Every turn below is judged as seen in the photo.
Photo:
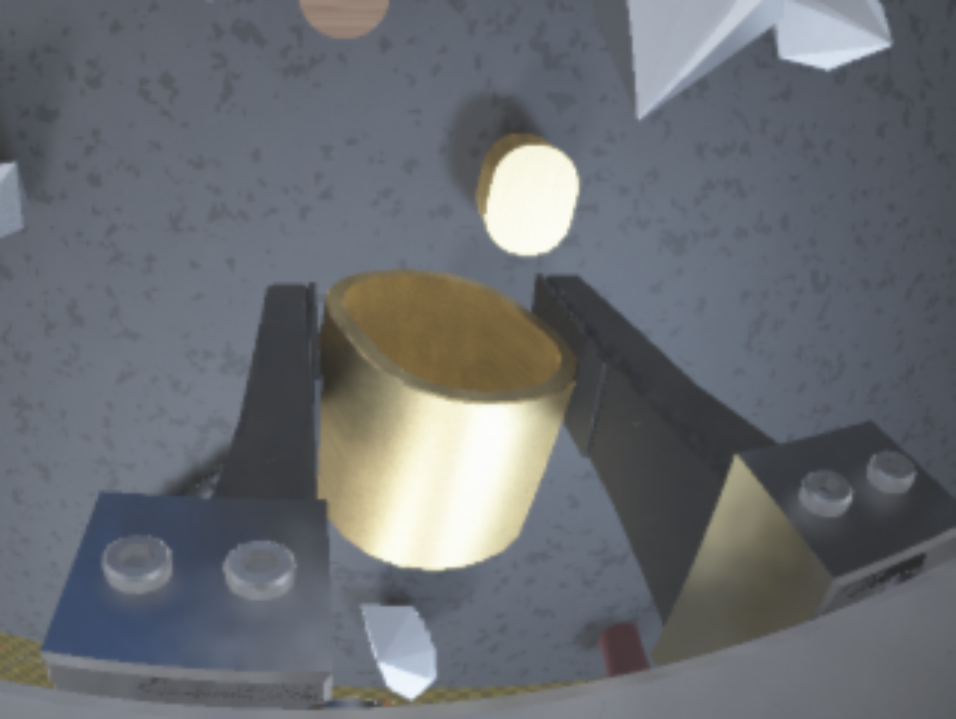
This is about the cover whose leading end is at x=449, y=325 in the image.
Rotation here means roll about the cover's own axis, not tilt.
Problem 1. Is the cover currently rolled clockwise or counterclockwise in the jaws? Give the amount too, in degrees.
19° counterclockwise
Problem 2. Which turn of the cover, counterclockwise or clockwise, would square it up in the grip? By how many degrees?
19° clockwise
